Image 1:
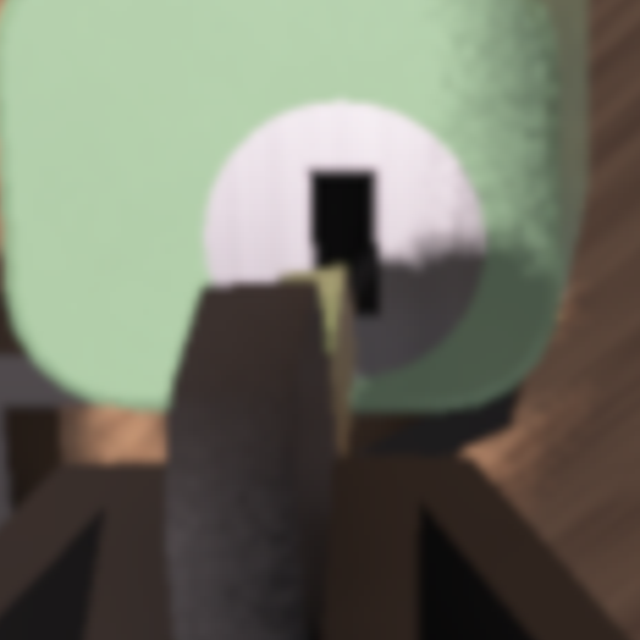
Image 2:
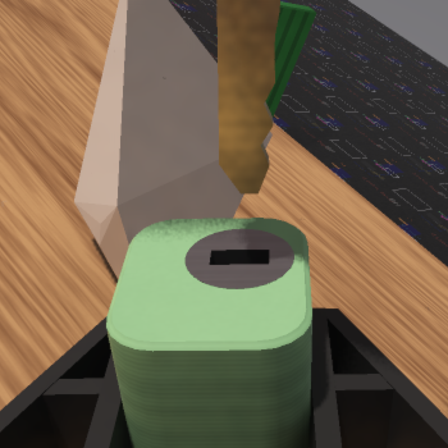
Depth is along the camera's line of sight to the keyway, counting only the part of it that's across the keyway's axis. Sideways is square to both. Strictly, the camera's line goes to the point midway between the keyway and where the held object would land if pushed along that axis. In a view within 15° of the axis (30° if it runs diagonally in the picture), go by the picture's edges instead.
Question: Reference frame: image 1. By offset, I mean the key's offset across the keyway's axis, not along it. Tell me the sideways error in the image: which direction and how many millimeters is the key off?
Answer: Right, 0.7 mm
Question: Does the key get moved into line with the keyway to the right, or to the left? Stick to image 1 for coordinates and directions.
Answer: left
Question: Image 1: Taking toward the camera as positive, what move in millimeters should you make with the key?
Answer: 1.2 mm
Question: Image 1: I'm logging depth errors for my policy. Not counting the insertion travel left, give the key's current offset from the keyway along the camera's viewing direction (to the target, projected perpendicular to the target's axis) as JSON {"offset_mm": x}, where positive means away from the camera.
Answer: {"offset_mm": 1.2}
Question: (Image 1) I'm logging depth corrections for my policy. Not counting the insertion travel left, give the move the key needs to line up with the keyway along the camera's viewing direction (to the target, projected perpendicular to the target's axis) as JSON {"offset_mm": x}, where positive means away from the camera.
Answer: {"offset_mm": -1.2}
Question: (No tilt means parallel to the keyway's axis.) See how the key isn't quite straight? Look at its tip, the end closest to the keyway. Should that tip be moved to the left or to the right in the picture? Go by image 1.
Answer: Right
